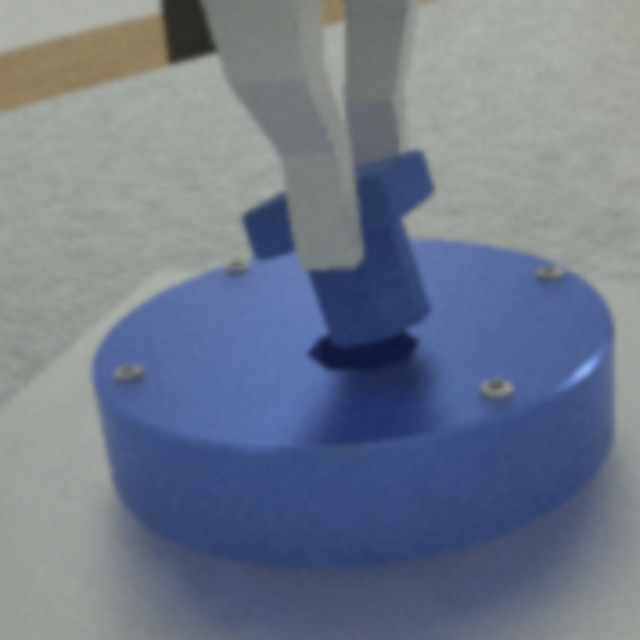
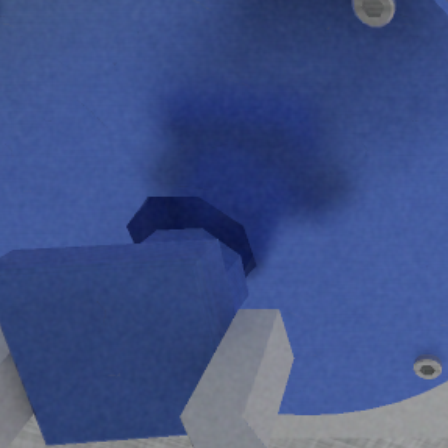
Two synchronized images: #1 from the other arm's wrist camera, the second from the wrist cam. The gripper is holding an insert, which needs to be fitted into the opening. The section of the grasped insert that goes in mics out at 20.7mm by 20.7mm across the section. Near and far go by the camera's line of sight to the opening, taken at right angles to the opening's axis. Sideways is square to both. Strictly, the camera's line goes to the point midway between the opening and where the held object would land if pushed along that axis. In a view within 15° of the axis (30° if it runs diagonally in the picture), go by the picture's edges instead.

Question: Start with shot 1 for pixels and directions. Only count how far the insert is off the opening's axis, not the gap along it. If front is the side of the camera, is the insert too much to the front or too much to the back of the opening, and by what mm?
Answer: Too much to the front, 1 mm.
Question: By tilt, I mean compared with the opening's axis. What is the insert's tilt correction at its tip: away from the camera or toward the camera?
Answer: The tip needs 11° away from the camera.
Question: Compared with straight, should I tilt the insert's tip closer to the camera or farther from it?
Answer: Farther from the camera.
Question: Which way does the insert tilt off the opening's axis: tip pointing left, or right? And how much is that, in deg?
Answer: 12 degrees right
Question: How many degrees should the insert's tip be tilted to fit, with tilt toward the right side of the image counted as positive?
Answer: -12°
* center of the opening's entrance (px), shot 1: (363, 347)
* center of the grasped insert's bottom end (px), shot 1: (381, 328)
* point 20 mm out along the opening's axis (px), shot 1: (354, 260)
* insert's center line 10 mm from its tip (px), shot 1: (367, 284)
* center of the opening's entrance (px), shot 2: (192, 246)
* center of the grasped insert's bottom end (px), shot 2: (191, 278)
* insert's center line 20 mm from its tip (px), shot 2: (151, 321)
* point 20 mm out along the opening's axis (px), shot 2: (149, 310)
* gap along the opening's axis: 5 mm
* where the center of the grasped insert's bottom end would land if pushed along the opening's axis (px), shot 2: (200, 264)
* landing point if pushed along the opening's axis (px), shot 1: (383, 348)
